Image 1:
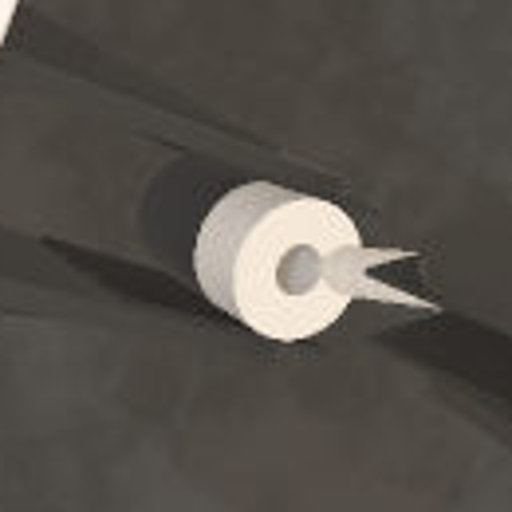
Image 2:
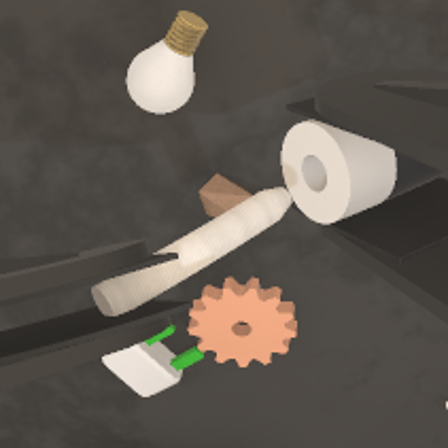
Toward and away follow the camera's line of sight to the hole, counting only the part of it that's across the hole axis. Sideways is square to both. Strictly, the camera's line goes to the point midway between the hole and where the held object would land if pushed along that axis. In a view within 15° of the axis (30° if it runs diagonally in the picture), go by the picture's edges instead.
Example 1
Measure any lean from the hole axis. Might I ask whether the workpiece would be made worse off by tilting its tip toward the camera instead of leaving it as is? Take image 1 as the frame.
No
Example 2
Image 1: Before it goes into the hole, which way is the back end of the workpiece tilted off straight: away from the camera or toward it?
The back end is tilted 7° toward the camera.
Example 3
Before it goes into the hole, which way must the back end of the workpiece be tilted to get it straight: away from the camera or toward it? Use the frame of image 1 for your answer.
The back end must be tilted 7° away from the camera.
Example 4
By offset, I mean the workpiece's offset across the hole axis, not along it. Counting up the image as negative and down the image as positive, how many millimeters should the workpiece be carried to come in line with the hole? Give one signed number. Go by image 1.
+1.6 mm
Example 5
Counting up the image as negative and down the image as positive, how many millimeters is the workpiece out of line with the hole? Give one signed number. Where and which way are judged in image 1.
-1.6 mm
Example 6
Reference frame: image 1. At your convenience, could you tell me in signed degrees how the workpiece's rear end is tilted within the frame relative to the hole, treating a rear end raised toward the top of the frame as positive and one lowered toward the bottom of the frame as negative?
+10°
